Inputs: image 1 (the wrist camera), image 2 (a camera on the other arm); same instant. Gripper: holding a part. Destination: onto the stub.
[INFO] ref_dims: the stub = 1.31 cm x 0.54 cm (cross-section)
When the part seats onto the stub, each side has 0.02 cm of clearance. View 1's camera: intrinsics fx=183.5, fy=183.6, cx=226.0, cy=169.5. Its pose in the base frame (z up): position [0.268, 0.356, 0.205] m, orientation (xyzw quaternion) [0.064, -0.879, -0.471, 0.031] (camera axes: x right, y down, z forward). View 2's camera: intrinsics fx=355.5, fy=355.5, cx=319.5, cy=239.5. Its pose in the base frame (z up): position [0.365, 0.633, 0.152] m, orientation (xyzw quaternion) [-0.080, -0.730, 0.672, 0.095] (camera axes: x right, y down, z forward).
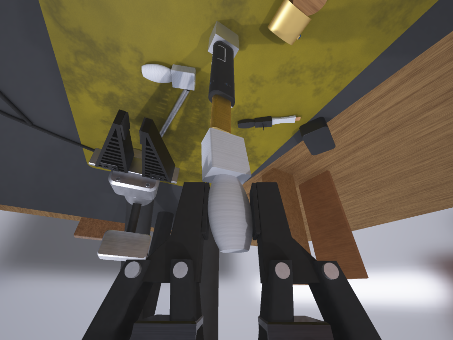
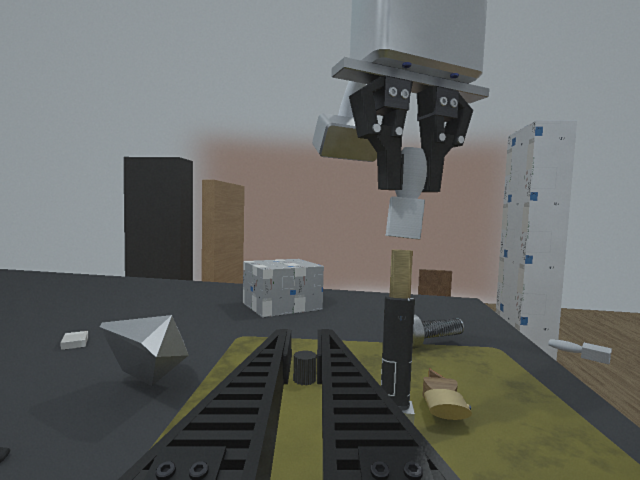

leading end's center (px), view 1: (222, 140)
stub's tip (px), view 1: (220, 132)
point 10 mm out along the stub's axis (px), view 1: (220, 146)
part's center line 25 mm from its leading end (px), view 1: (226, 179)
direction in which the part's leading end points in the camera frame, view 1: [-0.09, -0.82, 0.57]
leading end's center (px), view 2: (402, 237)
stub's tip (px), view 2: (402, 250)
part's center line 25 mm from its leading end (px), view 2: (407, 198)
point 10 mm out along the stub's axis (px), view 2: (403, 234)
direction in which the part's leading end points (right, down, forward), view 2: [-0.11, 0.99, 0.02]
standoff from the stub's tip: 7.7 mm
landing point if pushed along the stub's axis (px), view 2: (401, 249)
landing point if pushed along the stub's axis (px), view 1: (222, 130)

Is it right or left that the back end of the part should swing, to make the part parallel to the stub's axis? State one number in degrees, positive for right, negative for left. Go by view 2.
-4

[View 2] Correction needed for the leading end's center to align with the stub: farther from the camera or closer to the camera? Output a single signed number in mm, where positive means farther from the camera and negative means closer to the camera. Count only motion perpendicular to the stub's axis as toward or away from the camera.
-2.4

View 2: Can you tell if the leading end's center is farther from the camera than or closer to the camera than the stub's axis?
farther

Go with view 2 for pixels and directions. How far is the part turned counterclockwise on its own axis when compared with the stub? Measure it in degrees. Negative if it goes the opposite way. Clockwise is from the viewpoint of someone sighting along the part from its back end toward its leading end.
2

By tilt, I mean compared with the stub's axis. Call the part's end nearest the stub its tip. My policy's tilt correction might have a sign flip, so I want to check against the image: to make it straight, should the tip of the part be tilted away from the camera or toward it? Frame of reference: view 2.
The tip should be tilted away from the camera.

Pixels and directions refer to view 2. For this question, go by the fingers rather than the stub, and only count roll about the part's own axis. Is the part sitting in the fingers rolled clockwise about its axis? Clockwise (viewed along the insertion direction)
yes

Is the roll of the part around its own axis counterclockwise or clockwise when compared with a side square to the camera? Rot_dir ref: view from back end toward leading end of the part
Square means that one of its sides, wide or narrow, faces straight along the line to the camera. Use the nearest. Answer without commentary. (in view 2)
counterclockwise

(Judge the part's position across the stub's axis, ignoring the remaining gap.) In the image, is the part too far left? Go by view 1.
No

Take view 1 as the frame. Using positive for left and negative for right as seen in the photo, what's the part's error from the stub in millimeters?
-1.1 mm

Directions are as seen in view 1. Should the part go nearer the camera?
No
